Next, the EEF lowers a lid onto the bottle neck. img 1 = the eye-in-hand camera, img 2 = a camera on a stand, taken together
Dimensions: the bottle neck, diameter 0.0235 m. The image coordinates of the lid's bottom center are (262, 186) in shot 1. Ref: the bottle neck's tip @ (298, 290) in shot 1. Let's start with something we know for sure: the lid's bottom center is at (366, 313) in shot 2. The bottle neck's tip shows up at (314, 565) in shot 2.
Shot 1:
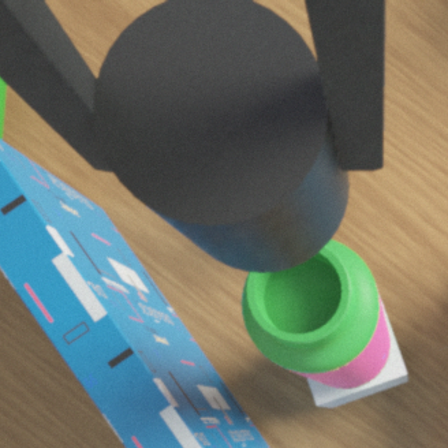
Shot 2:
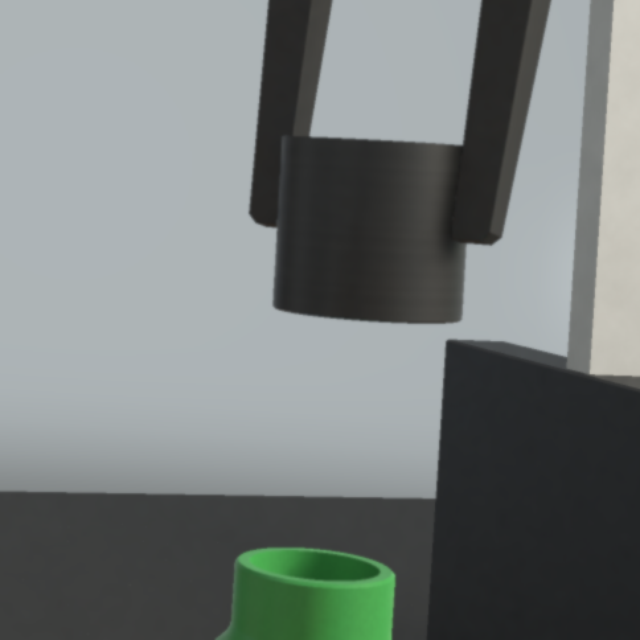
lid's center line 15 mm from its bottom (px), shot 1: (236, 147)
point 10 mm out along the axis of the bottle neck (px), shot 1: (289, 280)
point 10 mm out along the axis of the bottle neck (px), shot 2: (319, 497)
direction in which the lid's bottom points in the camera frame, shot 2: [-0.06, 1.00, 0.01]
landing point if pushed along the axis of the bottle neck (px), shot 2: (350, 557)
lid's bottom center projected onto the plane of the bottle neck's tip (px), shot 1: (301, 247)
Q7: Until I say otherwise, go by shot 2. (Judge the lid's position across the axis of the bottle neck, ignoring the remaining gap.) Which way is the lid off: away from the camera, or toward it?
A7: away
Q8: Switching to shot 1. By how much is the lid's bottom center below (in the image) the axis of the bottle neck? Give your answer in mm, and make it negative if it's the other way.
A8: -9.6
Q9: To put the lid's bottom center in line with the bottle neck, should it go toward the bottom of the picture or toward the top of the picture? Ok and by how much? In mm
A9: down, 9.6 mm
